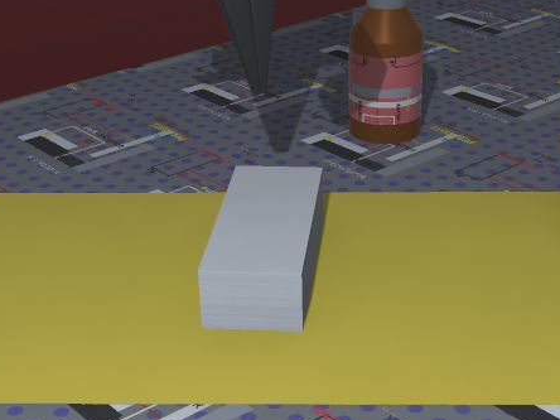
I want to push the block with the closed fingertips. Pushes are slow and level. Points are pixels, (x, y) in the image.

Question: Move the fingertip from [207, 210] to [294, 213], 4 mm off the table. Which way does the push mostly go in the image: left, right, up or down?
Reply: right

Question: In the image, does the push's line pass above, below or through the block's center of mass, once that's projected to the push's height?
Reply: Above it

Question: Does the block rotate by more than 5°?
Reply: Yes.
